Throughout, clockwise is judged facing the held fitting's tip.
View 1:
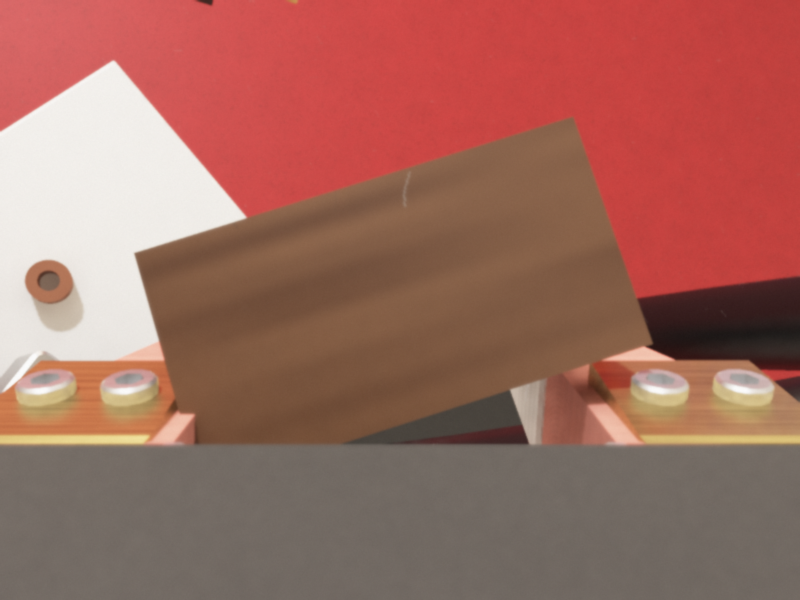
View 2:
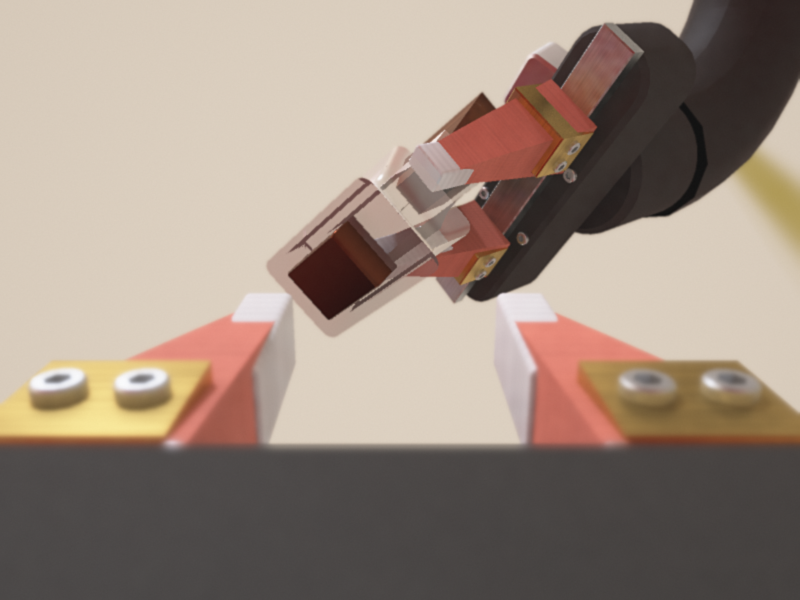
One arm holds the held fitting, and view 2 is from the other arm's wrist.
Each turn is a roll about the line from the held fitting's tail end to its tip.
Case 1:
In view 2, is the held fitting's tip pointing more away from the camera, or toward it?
Toward

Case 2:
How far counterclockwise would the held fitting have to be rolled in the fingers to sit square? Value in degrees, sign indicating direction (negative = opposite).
18
